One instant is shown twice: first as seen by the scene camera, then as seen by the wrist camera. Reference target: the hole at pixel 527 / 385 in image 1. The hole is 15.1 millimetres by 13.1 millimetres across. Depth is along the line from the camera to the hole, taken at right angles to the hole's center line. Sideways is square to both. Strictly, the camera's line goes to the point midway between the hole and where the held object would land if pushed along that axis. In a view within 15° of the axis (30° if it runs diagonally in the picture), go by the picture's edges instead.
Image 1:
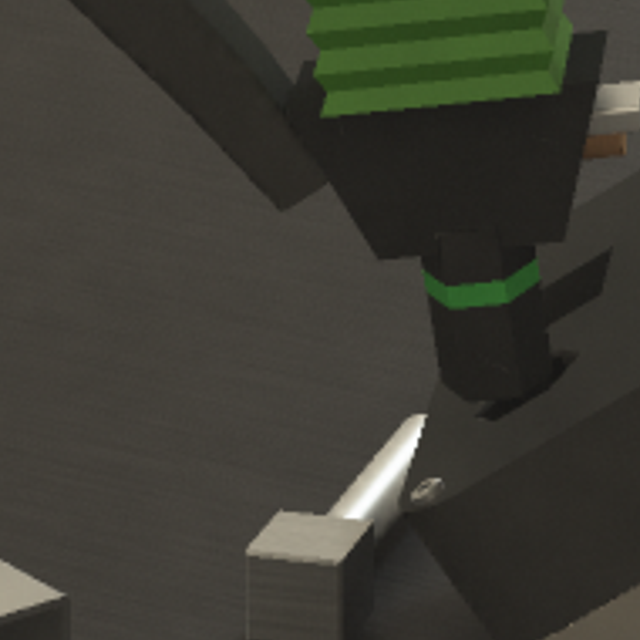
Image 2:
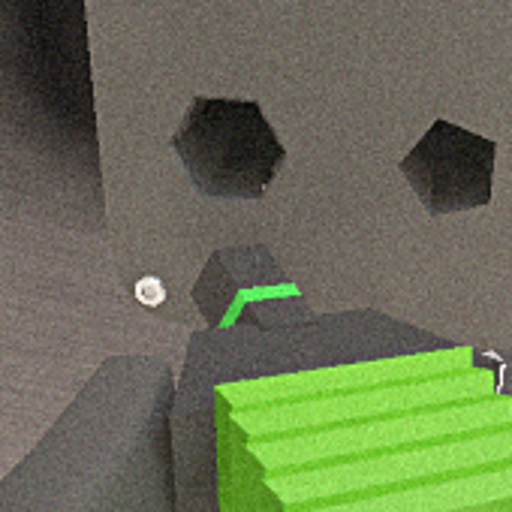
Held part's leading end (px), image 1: (498, 380)
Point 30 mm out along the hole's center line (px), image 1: (393, 194)
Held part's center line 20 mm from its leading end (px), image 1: (474, 230)
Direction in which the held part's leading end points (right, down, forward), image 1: [0.10, 0.92, 0.37]
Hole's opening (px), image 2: (227, 151)
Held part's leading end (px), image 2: (238, 284)
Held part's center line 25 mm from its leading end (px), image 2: (297, 377)
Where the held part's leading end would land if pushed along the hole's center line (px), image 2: (247, 265)
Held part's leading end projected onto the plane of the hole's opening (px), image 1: (529, 424)
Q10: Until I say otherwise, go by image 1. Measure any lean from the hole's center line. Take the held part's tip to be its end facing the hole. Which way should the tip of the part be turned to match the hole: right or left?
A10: Right
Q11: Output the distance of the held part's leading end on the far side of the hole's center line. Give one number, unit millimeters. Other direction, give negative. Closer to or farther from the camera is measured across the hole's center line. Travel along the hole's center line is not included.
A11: -16
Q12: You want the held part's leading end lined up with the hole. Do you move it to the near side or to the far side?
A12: Far side
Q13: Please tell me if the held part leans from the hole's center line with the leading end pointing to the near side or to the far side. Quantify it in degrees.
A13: Far side, 12 degrees
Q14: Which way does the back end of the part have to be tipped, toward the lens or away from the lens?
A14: Away from the lens
